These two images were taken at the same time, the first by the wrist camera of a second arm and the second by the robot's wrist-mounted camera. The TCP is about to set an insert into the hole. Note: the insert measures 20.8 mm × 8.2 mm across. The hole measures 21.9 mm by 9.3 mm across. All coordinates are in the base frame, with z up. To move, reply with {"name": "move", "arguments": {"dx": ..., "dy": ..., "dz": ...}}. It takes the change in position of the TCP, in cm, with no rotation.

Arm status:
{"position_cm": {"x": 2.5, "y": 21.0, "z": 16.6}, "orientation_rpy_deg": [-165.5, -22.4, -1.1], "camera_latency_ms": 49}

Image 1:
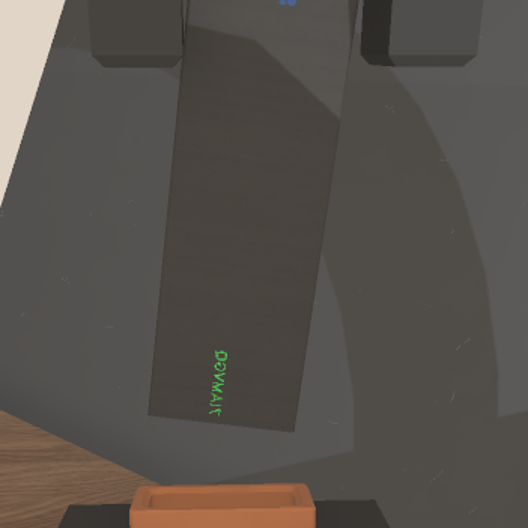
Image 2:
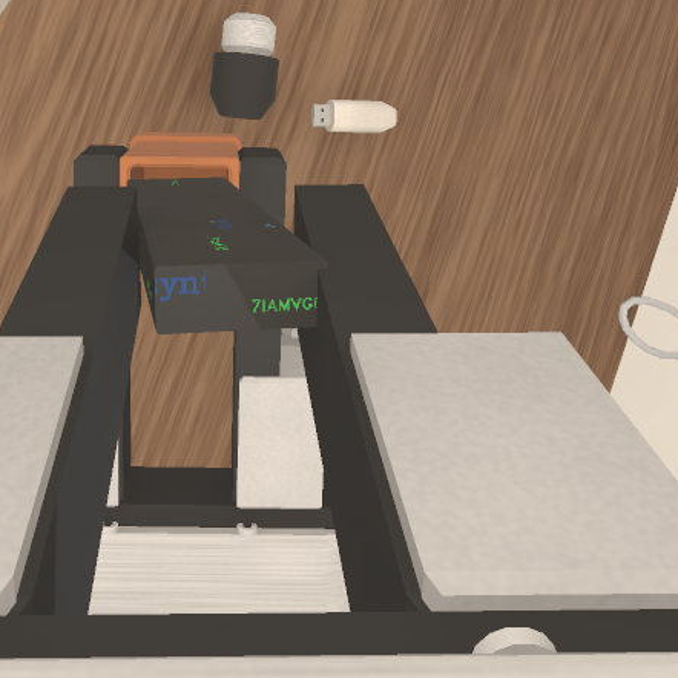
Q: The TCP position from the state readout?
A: {"x": 2.5, "y": 21.0, "z": 16.6}
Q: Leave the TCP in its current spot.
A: {"name": "move", "arguments": {"dx": 0.0, "dy": 0.0, "dz": 0.0}}
